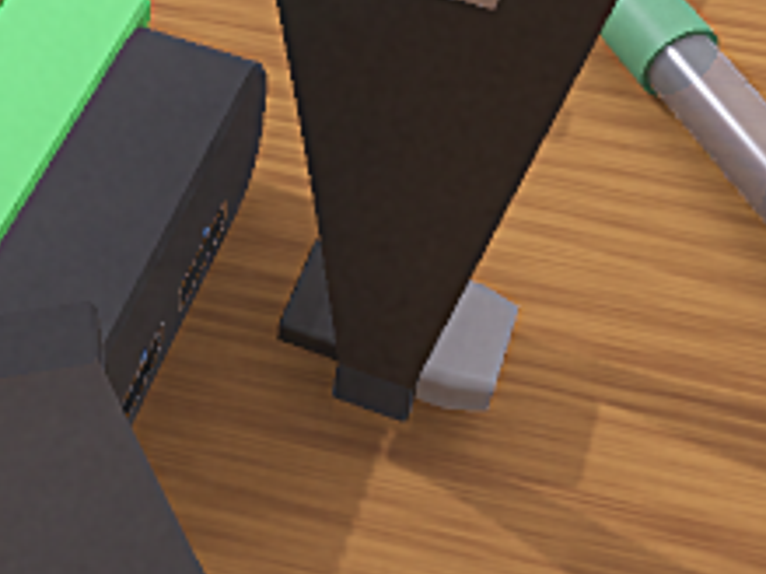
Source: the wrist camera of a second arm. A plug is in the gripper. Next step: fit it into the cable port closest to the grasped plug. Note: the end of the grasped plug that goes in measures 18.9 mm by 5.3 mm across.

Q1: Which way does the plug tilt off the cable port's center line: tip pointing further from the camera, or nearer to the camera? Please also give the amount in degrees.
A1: 0°

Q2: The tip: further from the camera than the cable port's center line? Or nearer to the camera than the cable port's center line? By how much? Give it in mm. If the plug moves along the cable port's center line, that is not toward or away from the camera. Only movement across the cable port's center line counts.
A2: Can't tell exactly from this view: probably between 10.0 mm nearer and 2.0 mm further. A closer look or another angle would help.

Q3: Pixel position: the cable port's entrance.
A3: (202, 255)

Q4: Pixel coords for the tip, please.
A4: (296, 287)

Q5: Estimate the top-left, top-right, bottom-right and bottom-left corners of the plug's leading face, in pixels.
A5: (317, 234), (314, 255), (275, 343), (278, 322)

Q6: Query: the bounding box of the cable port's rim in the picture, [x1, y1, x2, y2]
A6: [179, 202, 224, 310]

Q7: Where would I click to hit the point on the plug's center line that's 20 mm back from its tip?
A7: (420, 330)

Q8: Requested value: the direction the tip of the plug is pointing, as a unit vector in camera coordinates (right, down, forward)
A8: [-0.92, -0.27, 0.28]

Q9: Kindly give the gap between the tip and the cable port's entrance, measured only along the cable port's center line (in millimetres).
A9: 15.9 mm

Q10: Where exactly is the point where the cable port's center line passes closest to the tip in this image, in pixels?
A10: (296, 288)

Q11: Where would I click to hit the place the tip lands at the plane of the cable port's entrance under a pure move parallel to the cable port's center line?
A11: (202, 255)
